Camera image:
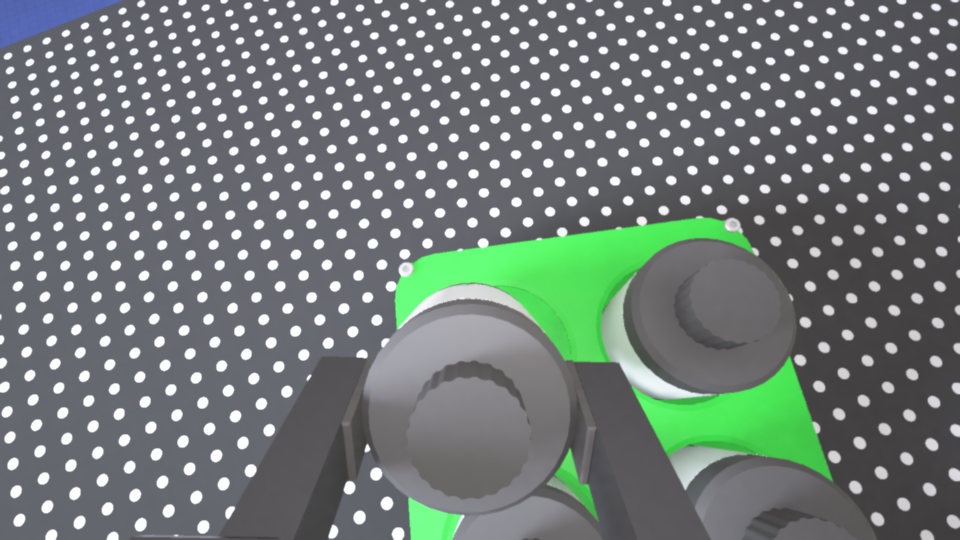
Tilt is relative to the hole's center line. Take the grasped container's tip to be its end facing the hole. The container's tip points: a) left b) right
a
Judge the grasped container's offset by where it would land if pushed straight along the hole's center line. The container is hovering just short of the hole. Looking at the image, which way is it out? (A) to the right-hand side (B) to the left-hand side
B
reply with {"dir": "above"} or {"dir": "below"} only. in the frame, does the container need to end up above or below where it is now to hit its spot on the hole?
{"dir": "below"}
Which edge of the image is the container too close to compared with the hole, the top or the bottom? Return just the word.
top
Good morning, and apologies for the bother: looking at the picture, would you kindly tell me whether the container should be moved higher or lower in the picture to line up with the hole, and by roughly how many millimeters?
Lower, by 0.6 mm
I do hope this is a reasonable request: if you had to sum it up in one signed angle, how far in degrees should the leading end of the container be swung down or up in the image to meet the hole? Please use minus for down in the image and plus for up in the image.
-21°
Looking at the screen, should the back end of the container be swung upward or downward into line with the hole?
upward
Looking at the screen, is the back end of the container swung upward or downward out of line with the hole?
downward
